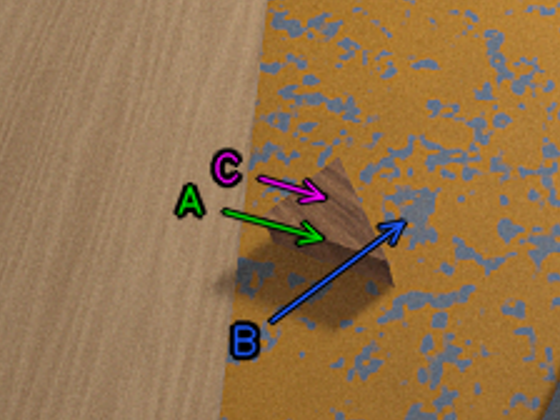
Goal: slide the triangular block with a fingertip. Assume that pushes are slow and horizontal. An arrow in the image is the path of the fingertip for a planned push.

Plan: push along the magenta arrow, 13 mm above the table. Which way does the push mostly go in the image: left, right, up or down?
right

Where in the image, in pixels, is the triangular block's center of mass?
(333, 223)

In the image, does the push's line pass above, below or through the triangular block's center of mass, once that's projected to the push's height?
Above it

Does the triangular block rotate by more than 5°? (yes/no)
yes
